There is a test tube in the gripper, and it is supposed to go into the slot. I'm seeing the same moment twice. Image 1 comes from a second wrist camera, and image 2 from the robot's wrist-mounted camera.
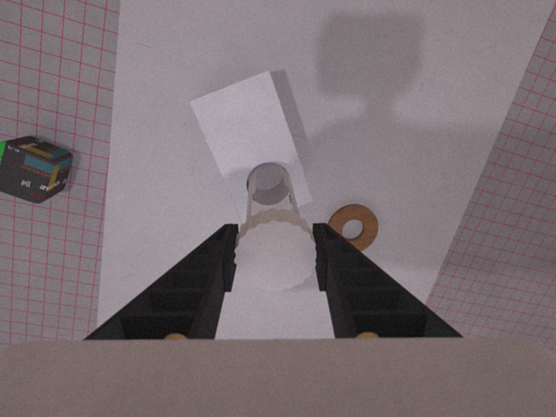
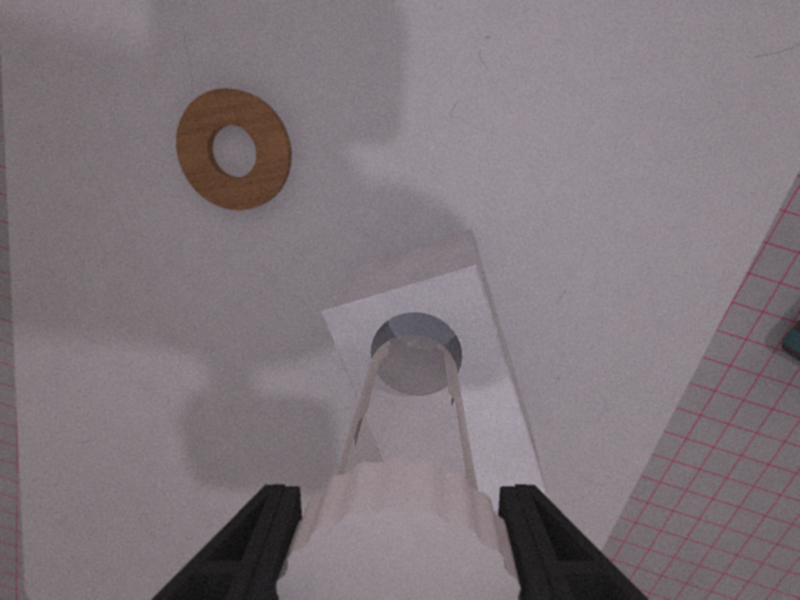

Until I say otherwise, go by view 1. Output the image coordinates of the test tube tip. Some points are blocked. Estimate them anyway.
(270, 185)

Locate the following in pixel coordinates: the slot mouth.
(268, 184)

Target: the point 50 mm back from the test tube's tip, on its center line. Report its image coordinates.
(273, 231)

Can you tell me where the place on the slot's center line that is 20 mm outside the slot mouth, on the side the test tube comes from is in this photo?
(272, 195)

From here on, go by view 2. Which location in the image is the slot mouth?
(416, 355)

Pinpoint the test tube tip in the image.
(412, 375)

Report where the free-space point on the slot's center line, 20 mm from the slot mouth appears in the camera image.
(408, 393)

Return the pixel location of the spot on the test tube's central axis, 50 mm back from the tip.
(404, 508)

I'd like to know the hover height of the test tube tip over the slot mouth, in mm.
8.3 mm

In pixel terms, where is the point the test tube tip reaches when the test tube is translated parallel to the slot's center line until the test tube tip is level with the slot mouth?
(415, 361)

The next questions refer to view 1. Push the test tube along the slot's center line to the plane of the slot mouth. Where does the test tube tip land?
(268, 181)

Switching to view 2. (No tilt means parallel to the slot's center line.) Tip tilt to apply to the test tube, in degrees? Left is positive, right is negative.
-3.0°

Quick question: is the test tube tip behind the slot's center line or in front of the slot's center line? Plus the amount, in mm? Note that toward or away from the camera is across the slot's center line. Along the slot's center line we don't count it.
behind, 1.7 mm

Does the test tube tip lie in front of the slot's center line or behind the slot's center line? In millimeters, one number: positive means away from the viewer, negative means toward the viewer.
1.7

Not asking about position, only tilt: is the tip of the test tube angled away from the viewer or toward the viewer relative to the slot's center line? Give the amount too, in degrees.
away, 5.6°

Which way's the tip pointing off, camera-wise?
Away from the camera.

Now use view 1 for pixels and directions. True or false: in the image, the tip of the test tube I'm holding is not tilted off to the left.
True
